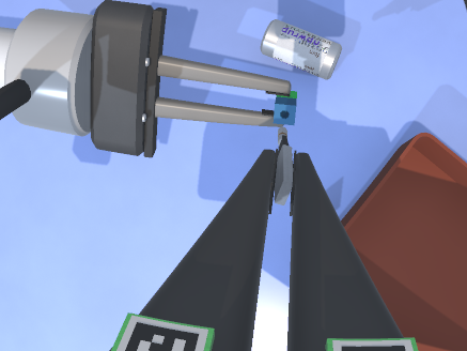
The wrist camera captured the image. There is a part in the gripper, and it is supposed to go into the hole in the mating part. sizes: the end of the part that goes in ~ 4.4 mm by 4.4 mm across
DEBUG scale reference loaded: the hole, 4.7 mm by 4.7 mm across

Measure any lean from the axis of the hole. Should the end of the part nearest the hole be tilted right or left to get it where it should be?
right

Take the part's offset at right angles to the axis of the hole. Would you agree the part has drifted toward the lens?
Yes
